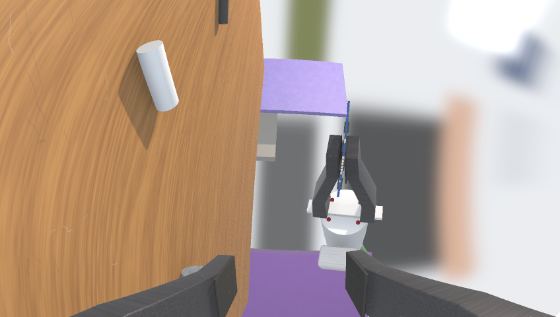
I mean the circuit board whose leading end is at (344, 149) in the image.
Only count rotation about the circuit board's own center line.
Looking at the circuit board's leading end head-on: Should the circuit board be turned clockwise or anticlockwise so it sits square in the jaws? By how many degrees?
anticlockwise, 4°
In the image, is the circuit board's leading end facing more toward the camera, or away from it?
toward
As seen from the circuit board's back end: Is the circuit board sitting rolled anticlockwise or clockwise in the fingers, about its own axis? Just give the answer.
anticlockwise
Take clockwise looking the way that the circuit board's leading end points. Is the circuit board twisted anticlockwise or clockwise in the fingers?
anticlockwise
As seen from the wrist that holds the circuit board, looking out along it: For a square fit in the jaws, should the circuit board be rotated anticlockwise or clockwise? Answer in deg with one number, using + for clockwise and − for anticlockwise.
4
